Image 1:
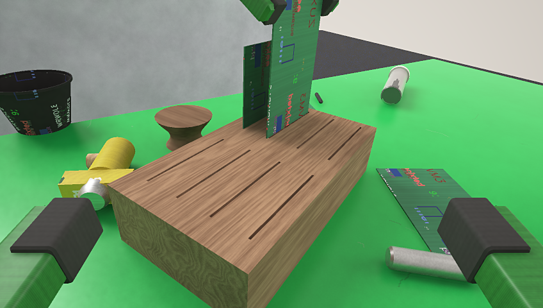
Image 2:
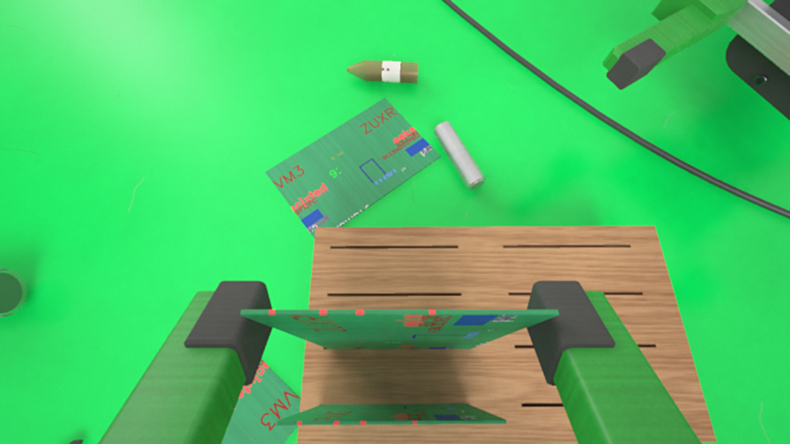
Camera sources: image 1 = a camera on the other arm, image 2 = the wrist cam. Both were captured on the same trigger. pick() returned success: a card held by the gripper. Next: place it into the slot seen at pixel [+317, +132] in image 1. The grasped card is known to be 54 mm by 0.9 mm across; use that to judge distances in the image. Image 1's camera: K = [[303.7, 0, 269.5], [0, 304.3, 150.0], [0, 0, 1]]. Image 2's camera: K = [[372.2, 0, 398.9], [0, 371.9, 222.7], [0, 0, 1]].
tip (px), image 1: (288, 124)
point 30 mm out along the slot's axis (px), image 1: (323, 88)
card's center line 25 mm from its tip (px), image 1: (292, 89)
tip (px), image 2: (399, 348)
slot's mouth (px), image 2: (394, 294)
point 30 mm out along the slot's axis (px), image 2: (393, 276)
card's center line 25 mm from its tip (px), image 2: (399, 342)
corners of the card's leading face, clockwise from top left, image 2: (332, 346), (466, 346), (466, 349), (332, 349)
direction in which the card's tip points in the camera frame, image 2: [0.00, 0.38, 0.92]
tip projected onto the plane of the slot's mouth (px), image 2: (399, 348)
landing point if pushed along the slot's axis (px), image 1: (288, 124)
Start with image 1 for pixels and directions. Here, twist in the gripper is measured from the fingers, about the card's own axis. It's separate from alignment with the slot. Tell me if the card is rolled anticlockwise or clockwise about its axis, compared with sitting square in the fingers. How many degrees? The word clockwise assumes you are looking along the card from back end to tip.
0 degrees
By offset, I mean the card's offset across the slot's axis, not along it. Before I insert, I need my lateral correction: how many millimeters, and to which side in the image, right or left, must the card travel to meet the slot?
19.4 mm, right
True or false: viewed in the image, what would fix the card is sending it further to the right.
True
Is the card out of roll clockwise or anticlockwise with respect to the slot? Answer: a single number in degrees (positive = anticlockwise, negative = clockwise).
0
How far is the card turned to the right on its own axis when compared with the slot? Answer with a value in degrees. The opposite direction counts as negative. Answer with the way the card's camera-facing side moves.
0
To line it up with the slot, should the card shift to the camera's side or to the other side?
the camera's side
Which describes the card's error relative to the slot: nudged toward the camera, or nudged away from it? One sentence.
It's nudged away from the camera.
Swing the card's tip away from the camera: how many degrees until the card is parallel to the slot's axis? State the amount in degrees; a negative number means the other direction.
0
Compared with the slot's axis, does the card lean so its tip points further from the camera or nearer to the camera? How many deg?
0 degrees
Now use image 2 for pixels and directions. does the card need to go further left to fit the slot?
yes
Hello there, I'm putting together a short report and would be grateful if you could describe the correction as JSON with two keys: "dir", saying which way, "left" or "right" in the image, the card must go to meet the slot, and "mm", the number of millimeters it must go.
{"dir": "left", "mm": 2.1}
